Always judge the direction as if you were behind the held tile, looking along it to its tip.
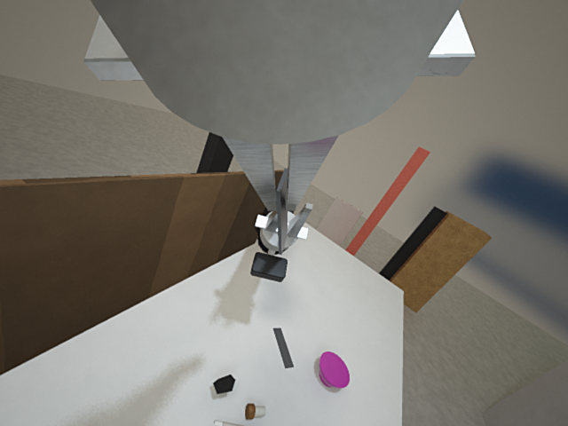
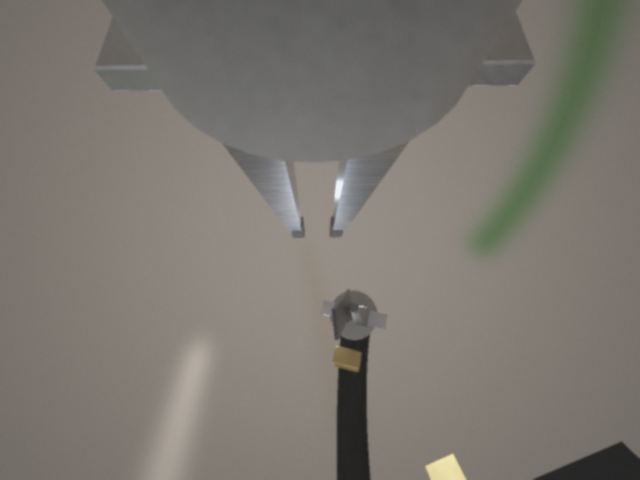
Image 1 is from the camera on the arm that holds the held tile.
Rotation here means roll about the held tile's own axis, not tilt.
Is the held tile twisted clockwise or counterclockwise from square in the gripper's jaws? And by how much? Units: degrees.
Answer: 15.6° clockwise
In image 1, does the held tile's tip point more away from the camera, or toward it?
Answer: Away
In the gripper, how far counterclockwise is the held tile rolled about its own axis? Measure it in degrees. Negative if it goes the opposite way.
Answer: -15.6
